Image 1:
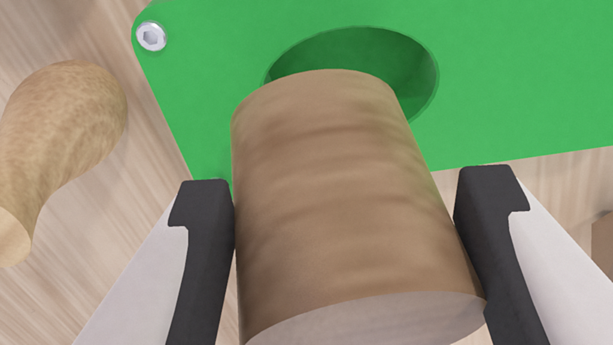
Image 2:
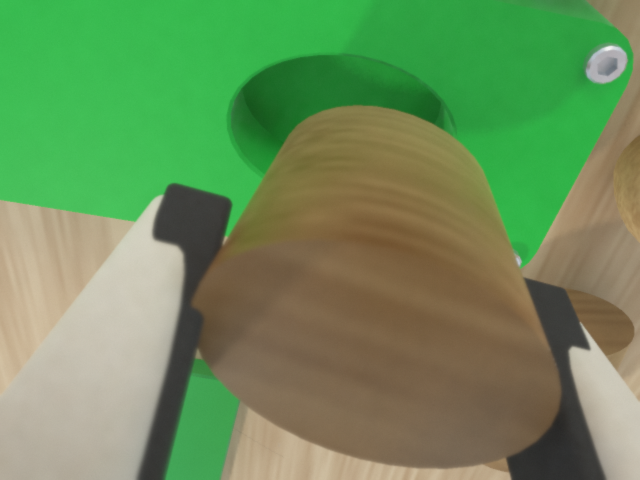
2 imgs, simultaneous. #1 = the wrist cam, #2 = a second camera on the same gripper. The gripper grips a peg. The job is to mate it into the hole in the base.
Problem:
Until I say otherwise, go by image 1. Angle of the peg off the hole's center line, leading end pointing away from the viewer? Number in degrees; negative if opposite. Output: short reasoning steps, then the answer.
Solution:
If it were straight, the peg would be seen about 31° from end-on
It's seen about 41° from end-on
Its rear end leans 41 - 31 = 10° away from the viewer, so its leading end points toward the viewer
=> -10
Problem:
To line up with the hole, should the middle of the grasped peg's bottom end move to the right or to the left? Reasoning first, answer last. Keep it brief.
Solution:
Leading end at x=314, y=118, hole at x=347, y=90
Gap along the axis ≈ 10.9 mm
Pushed straight in, it lands at x=315, y=92
Its miss has a component of 32.4 px to the left
Scale that way ≈ 4.59 px/mm
Offset = 32.4 / 4.59 = 7.1 mm
=> Right
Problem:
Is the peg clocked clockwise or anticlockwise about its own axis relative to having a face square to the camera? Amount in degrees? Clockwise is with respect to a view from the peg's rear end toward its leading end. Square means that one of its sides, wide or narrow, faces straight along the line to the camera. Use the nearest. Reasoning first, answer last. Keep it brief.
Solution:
Across its leading end, its midline runs from x=231, y=131 to x=395, y=105
Square to the camera, that would run from x=234, y=138 to x=396, y=98
So it's rolled about 7° clockwise
=> Clockwise, 7°
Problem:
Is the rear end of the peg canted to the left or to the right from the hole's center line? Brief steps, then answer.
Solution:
Leading end at x=314, y=118
30 mm back along its center line: x=344, y=242
If it were straight, that would be at x=311, y=224
The difference has a component of 31.8 px to the right
At about 6.59 px/mm, that's 31.8 / 6.59 = 4.8 mm
Its rear end leans asin(4.8 / 30) = 9° that way, so its leading end points to the left
=> Right
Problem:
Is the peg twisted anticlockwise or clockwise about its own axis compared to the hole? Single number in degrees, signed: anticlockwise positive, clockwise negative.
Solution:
-7
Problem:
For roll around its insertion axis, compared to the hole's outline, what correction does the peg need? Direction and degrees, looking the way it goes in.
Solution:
Counterclockwise 7°
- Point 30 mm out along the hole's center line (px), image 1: x=355, y=176
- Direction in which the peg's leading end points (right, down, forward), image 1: [-0.14, -0.72, 0.68]
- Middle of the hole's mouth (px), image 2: x=342, y=136
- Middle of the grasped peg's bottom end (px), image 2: x=385, y=182
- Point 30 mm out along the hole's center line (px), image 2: x=343, y=247
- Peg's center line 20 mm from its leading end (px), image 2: x=381, y=238
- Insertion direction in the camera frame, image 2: [0.03, -0.61, 0.79]
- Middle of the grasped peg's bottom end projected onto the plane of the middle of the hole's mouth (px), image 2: x=381, y=148
